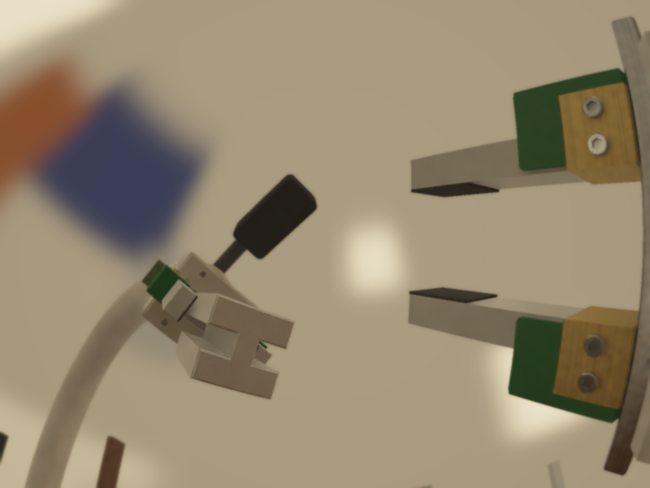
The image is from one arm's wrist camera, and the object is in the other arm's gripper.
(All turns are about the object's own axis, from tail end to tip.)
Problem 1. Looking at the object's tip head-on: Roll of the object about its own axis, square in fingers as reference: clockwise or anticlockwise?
anticlockwise
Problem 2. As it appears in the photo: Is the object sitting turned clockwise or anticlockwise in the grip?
anticlockwise
